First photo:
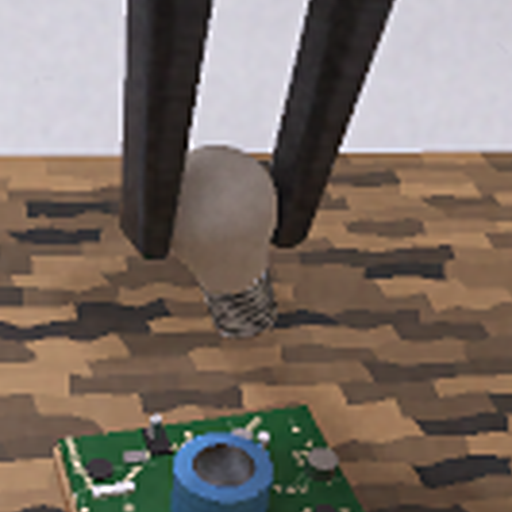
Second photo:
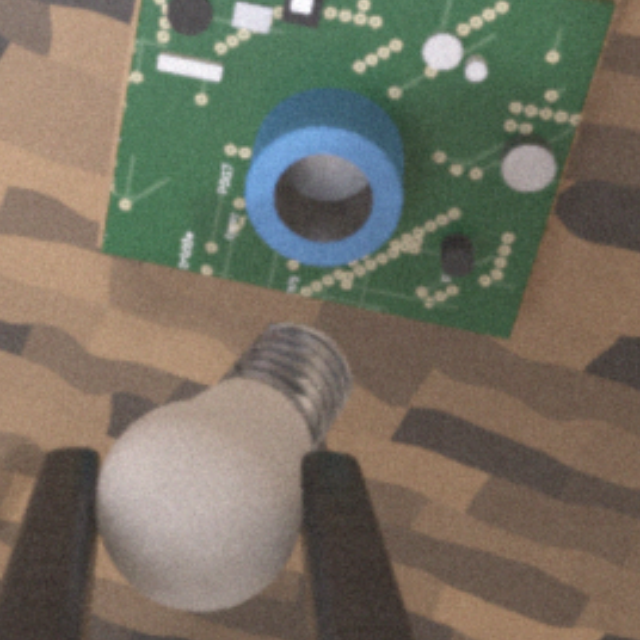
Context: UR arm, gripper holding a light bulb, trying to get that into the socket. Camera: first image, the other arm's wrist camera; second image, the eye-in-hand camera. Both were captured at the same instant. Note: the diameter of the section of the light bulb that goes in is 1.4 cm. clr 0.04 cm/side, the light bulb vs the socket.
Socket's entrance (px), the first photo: (224, 465)
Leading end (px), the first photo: (245, 315)
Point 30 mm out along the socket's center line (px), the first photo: (236, 366)
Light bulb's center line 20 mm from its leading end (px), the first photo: (225, 244)
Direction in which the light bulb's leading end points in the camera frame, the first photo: [0.20, 0.54, 0.82]
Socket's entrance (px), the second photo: (322, 199)
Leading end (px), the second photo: (303, 367)
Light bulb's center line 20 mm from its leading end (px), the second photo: (233, 459)
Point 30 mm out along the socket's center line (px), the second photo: (310, 303)
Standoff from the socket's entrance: 43.9 mm
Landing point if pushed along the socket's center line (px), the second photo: (322, 204)
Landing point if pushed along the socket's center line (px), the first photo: (225, 467)
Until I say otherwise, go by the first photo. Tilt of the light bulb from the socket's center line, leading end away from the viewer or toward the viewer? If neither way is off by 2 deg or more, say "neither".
Away
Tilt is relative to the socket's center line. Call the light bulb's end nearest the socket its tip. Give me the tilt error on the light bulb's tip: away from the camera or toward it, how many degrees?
Away from the camera, 12.2°
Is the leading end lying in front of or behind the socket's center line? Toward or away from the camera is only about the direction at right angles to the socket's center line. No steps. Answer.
In front
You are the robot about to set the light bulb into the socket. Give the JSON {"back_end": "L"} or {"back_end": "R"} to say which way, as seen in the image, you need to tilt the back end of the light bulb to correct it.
{"back_end": "R"}
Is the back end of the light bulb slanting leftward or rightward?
It slants leftward.
